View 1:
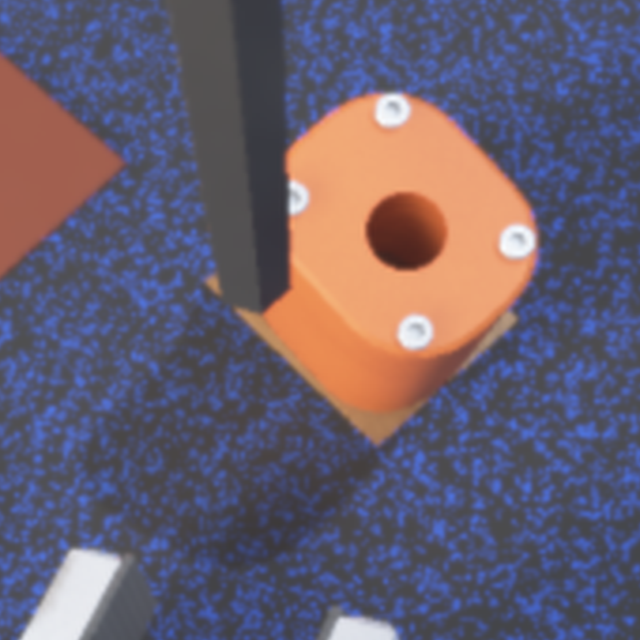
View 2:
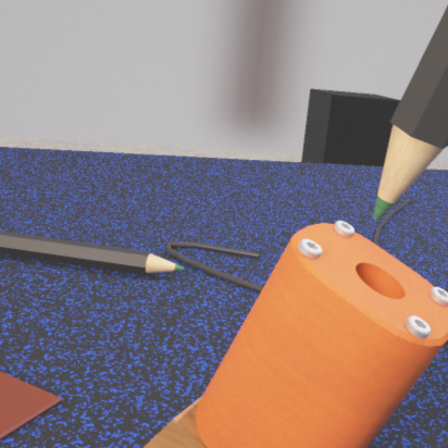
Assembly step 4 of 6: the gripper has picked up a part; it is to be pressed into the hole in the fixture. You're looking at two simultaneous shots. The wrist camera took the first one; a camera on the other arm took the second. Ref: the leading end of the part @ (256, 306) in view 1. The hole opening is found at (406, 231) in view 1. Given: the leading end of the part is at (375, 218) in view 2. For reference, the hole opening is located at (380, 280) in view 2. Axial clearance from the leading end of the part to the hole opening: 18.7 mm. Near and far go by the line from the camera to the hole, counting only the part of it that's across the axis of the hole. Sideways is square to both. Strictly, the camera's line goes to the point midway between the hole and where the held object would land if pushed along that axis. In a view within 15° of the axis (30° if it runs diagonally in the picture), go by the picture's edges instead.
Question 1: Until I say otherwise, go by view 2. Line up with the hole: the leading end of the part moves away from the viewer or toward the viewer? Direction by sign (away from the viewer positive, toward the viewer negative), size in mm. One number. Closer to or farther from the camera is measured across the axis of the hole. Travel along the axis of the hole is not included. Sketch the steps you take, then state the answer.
View 2: leading end at (375, 218), hole at (380, 280)
View 1: leading end at (256, 306), hole at (406, 231)
Let g be the gap along the axis, d the offset away from view 2's camera, and s the offset to the right in view 2
s ≈ -6.2 mm
In view 2 it looks 7.4 mm out along the axis: 0.92 g + 0.4 d + 0.01 s = 7.4
In view 1 it looks -15.7 mm out along the axis: 0.26 g + 0.93 d - 0.27 s = -15.7
Solving: g = 18.5 mm, d = -23.8 mm
Answer: 23.8
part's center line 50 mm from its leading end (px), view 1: (242, 181)
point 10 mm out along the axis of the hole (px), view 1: (415, 212)
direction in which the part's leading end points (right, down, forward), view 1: [0.06, 0.24, 0.97]
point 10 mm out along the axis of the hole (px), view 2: (406, 239)
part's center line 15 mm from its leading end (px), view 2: (421, 129)
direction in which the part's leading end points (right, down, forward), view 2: [-0.36, 0.85, 0.38]
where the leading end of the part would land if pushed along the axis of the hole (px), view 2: (318, 311)
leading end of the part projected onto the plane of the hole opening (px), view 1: (251, 336)

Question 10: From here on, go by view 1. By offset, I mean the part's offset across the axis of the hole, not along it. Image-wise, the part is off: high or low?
Low
